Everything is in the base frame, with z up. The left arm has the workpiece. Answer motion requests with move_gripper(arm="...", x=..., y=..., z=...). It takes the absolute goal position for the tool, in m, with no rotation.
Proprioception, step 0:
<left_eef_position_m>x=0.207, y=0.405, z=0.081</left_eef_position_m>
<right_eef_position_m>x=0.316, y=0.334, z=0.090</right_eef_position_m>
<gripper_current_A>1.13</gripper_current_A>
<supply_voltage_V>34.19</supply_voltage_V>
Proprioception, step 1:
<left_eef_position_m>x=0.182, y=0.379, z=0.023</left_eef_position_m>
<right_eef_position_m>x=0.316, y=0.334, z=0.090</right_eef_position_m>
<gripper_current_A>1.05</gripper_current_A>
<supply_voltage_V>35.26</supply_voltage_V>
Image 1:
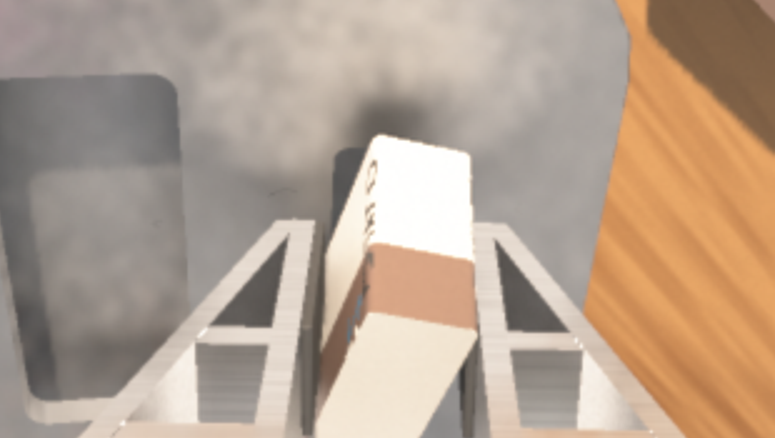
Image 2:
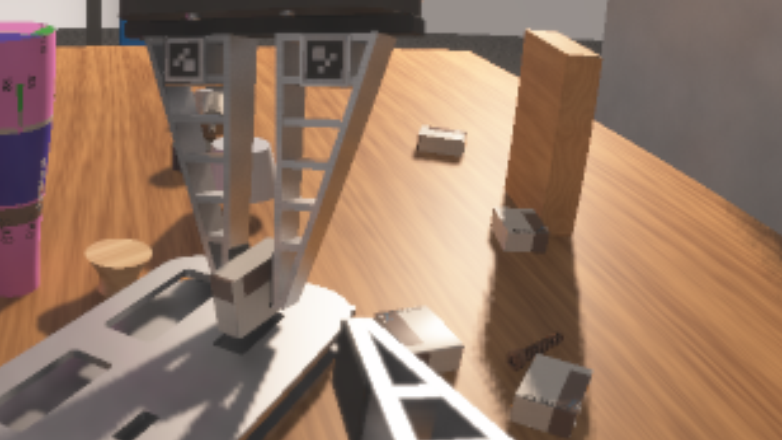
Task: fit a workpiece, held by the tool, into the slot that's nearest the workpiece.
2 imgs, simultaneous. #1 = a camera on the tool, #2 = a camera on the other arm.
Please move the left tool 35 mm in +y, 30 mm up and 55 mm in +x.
move_gripper(arm="left", x=0.237, y=0.414, z=0.053)
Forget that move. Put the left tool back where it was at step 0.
move_gripper(arm="left", x=0.207, y=0.405, z=0.081)
